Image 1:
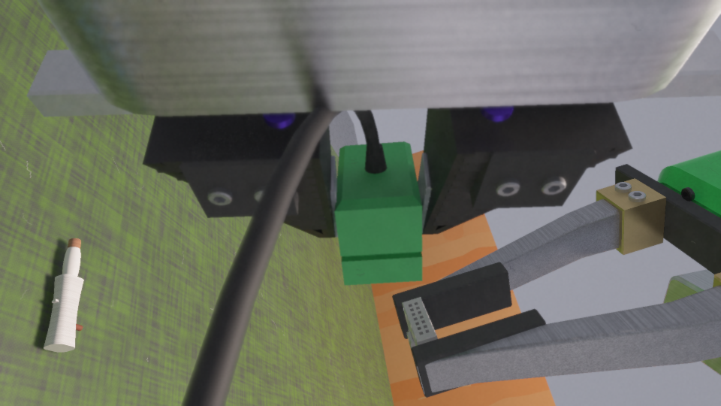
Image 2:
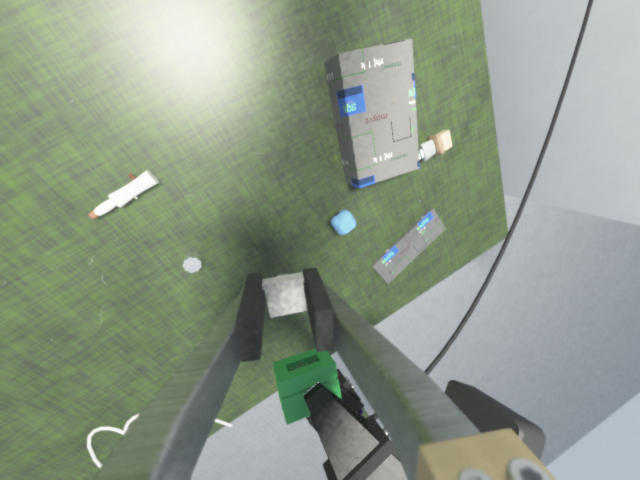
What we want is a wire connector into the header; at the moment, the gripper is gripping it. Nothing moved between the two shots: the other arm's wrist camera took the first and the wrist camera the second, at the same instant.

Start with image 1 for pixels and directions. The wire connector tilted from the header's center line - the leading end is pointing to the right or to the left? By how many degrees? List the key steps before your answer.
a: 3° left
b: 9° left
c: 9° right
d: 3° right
Leading end at (418, 318)
10 mm back along its center line: (423, 338)
If it were straight, that would be at (418, 339)
The difference has a component of 4.5 px to the right
At about 3.08 px/mm, that's 4.5 / 3.08 = 1.5 mm
Its tail end leans asin(1.5 / 10) = 9° that way, so its leading end points to the left
So: b
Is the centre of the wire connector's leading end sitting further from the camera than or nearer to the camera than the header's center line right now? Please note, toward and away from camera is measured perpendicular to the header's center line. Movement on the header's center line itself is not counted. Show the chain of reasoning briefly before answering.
Image 1: leading end at (418, 318), header at (381, 245)
Image 2: leading end at (288, 310), header at (302, 362)
Let g be the gap along the axis, d the offset away from image 1's camera, and s the offset to the right in image 1
s ≈ 9.9 mm
In image 1 it looks 23.6 mm out along the axis: 0.78 g - 0.63 d + 0.03 s = 23.6
In image 2 it looks -2.1 mm across the axis (right is positive): -0.98 d + 0.2 s = -2.1
Solving: g = 33.2 mm, d = 4.2 mm
So: Further
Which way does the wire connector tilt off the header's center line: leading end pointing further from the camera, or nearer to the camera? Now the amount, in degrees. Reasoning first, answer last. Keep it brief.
Leading end at (418, 318)
10 mm back along its center line: (423, 338)
If it were straight, that would be at (418, 339)
The difference has a component of 0.7 px further from the camera
At about 2.44 px/mm, that's 0.7 / 2.44 = 0.3 mm
Its tail end leans asin(0.3 / 10) = 2° that way, so its leading end points nearer to the camera
So: Nearer, 2°
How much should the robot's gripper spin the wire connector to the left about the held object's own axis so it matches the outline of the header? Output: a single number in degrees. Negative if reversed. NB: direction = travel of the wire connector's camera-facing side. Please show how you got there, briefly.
Across its leading end, its midline runs from (408, 321) to (428, 314)
Matched to the header, that would run from (408, 319) to (428, 316)
So it's rolled about 11° to the right
So: 11
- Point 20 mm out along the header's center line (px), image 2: (296, 327)
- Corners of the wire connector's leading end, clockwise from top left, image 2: (270, 310), (305, 304), (307, 310), (270, 318)
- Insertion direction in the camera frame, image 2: [0.16, 0.98, 0.14]
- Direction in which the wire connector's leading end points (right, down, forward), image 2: [0.13, 0.95, 0.28]
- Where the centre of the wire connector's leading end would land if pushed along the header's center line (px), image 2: (300, 375)
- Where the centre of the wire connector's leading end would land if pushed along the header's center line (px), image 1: (417, 234)
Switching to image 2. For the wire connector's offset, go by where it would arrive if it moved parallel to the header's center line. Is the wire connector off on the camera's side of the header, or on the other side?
the camera's side
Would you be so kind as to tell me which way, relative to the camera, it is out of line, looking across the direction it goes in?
Toward the camera
